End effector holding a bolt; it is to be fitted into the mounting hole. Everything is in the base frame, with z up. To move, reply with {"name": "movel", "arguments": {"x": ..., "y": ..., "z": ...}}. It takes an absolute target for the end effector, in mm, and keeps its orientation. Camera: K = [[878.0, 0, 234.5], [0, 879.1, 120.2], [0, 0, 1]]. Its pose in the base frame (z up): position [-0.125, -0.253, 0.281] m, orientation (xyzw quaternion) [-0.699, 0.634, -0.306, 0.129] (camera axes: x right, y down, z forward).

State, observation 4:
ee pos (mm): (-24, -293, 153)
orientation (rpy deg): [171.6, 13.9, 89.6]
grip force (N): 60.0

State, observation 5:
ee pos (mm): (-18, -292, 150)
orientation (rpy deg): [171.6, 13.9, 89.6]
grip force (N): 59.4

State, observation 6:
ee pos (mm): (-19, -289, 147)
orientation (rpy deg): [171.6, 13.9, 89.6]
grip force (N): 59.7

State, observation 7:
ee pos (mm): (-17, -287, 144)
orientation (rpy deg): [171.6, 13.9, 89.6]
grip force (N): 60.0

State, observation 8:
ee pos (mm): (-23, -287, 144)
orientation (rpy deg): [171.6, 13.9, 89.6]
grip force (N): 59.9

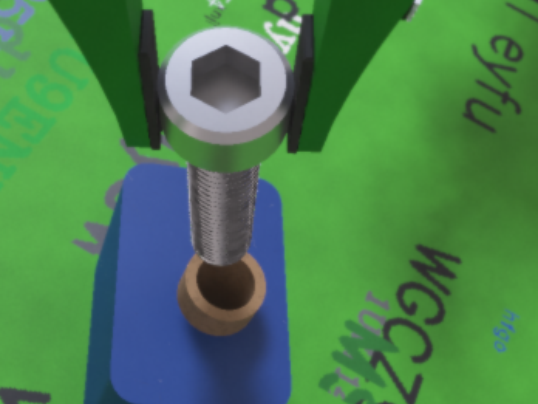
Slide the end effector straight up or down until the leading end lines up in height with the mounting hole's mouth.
{"name": "movel", "arguments": {"x": -23, "y": -287, "z": 129}}
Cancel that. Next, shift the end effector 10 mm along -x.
{"name": "movel", "arguments": {"x": -33, "y": -287, "z": 144}}
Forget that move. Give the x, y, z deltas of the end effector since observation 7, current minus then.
(-6, 0, 0)
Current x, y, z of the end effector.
(-23, -287, 144)
